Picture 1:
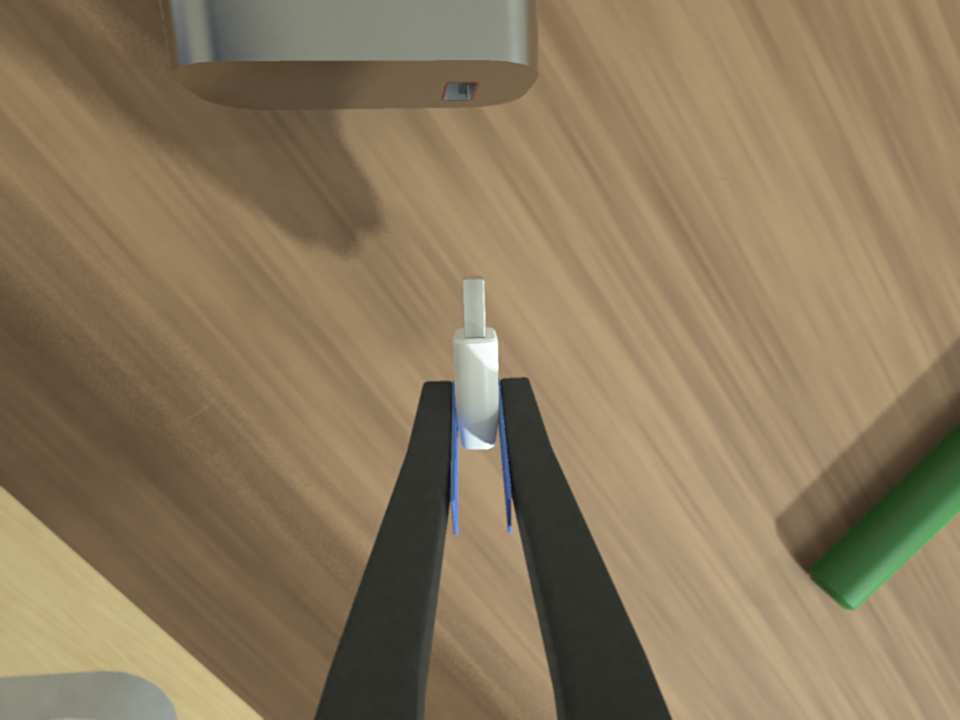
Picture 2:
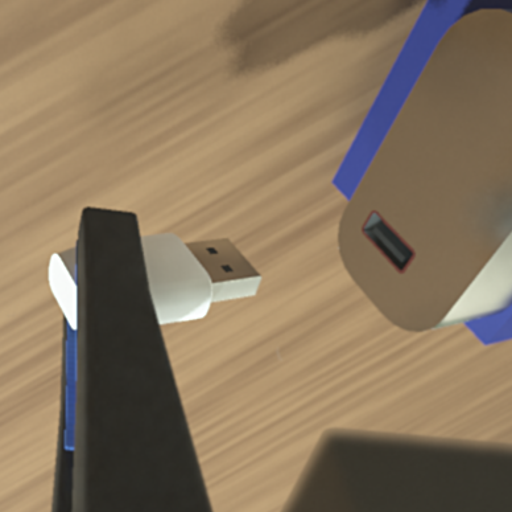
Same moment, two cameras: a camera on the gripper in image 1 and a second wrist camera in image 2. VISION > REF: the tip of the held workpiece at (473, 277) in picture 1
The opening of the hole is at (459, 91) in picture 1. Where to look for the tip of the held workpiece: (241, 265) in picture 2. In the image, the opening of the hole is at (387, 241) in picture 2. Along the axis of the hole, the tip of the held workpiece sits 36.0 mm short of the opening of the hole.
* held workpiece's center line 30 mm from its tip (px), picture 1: (477, 412)
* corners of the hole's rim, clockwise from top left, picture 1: (448, 82), (476, 82), (469, 99), (444, 100)
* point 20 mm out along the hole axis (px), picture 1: (464, 198)
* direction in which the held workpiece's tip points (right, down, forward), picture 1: [-0.03, -0.97, -0.22]
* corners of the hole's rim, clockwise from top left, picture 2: (373, 211), (414, 253), (401, 272), (362, 230)
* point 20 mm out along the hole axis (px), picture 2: (312, 252)
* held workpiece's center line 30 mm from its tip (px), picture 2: (96, 286)
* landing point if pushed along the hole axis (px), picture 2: (383, 243)
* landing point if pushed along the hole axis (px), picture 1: (465, 92)
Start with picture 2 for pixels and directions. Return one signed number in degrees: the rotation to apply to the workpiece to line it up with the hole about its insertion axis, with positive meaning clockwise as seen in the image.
6
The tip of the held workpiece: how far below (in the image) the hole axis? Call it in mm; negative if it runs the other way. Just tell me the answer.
0.4
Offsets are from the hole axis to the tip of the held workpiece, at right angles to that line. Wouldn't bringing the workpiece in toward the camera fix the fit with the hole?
Yes
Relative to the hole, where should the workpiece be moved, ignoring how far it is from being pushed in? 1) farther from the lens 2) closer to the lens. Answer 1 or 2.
2
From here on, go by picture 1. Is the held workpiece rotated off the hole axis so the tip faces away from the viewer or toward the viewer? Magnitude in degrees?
0 deg
